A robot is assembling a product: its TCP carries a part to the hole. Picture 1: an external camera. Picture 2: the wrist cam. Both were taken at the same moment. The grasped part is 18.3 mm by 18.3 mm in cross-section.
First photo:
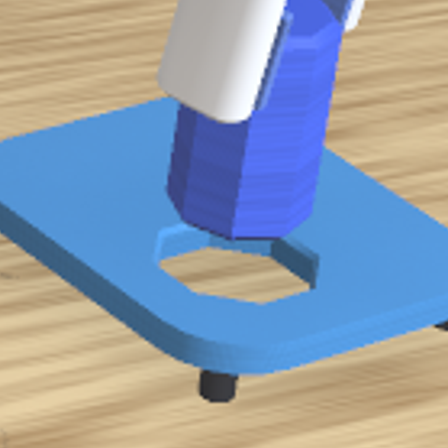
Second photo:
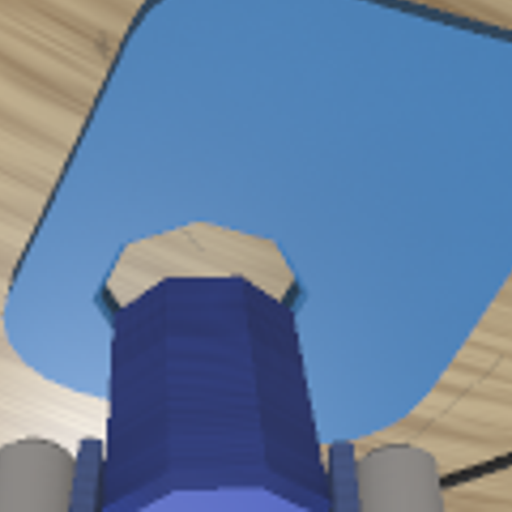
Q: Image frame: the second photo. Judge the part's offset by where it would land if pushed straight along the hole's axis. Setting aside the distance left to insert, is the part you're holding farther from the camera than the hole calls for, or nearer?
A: Nearer
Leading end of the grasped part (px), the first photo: (237, 211)
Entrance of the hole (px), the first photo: (236, 258)
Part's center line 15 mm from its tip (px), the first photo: (253, 112)
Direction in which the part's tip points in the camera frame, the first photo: [-0.07, 0.84, 0.53]
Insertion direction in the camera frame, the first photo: [-0.07, 0.84, 0.53]
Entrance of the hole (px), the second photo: (201, 299)
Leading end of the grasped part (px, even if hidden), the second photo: (203, 332)
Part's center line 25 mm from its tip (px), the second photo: (214, 500)
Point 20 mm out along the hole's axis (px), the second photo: (209, 418)
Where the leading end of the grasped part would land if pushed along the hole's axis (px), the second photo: (200, 293)
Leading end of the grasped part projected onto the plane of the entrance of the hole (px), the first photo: (229, 256)
